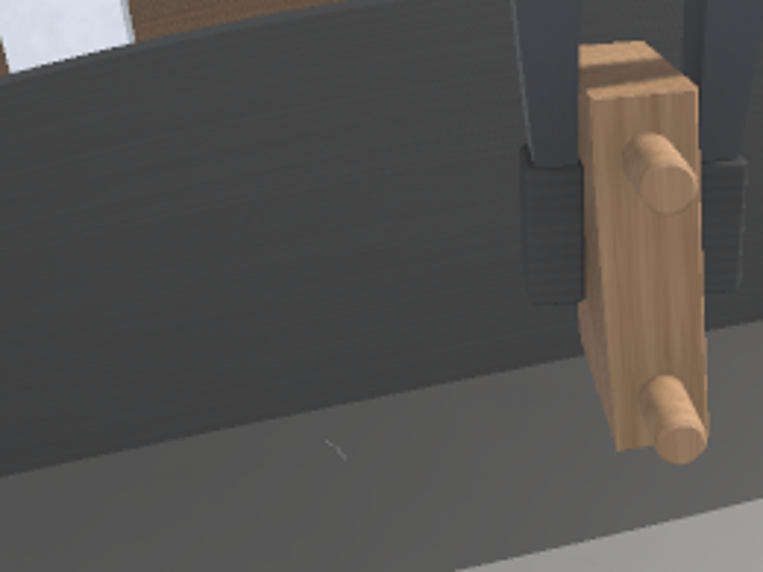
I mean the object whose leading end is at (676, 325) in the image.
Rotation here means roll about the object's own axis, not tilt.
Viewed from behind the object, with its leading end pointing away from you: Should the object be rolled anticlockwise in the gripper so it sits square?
yes
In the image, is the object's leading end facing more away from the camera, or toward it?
toward
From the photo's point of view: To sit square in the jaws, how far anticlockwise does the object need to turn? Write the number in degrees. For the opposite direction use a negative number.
-4
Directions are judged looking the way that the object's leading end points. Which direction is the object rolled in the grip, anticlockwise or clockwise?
clockwise
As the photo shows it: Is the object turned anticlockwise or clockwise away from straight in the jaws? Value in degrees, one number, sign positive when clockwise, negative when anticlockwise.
-4
